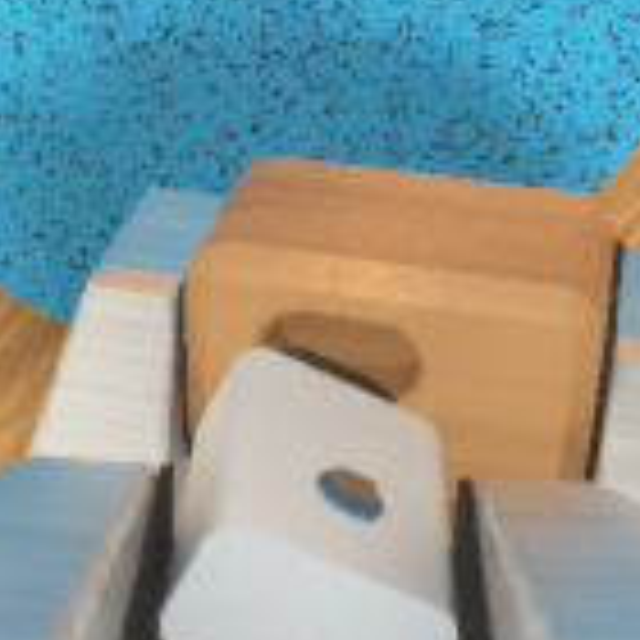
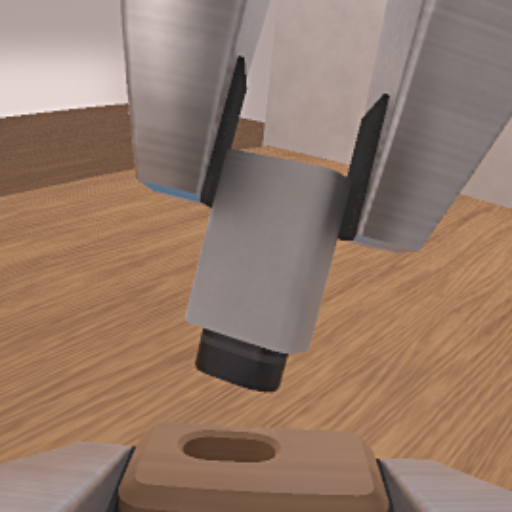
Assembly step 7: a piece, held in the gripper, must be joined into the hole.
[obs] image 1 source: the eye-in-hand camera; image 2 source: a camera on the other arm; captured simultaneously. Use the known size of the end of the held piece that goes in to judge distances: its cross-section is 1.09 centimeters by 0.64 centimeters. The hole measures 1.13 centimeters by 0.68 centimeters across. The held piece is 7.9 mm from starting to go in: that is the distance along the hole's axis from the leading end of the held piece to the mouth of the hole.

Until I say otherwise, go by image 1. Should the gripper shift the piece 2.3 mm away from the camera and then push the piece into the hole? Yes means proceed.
No. Swing the piece's back end 8 degrees left and 11 degrees away from the camera, pivoting on its tip. Roll it 24 degrees counterclockwise, as seen from its back end. Then make that move, and slide it straight in.
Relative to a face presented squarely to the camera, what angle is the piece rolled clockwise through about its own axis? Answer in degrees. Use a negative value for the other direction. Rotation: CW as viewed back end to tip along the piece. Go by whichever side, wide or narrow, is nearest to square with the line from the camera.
24
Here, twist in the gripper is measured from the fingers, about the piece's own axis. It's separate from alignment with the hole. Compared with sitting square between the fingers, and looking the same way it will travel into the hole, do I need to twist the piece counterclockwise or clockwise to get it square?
counterclockwise
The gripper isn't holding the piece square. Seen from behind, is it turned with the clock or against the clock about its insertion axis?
It's turned with the clock.
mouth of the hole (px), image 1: [338, 364]
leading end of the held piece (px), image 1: [319, 401]
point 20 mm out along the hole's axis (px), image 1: [267, 543]
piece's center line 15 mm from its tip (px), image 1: [313, 522]
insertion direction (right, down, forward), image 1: [0.22, -0.39, 0.89]
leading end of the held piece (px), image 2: [235, 378]
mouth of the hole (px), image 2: [229, 445]
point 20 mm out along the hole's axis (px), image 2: [235, 282]
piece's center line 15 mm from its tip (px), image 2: [266, 255]
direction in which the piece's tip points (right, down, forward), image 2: [-0.24, 0.97, 0.09]
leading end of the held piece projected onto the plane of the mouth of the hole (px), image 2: [233, 437]
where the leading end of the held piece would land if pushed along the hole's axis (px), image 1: [344, 338]
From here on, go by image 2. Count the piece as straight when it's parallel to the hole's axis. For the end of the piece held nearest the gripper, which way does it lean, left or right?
right
